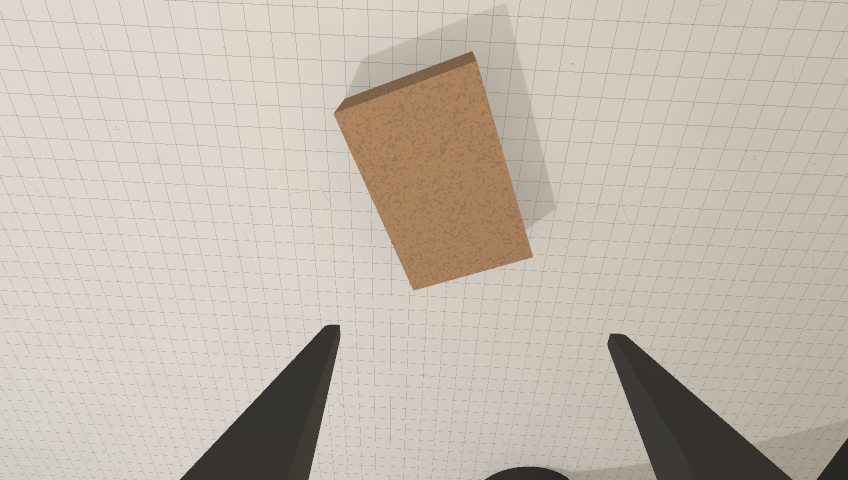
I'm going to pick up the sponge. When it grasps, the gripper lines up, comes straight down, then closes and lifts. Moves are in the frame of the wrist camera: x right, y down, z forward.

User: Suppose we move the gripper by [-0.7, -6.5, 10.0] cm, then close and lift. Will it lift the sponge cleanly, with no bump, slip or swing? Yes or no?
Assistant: Yes

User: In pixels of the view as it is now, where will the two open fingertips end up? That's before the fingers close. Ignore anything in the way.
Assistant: [360, 173] and [521, 177]

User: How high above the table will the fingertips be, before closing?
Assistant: 1.2 cm

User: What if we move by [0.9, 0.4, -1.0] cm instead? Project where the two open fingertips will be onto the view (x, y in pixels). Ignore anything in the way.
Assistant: [364, 351] and [653, 360]

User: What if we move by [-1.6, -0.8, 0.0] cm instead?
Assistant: [290, 306] and [558, 314]

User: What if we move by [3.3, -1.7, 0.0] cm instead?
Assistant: [441, 277] and [711, 285]

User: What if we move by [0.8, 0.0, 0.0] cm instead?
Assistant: [363, 330] and [632, 338]

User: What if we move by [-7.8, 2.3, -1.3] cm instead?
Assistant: [66, 417] and [358, 427]

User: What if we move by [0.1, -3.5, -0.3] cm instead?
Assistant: [343, 221] and [616, 229]
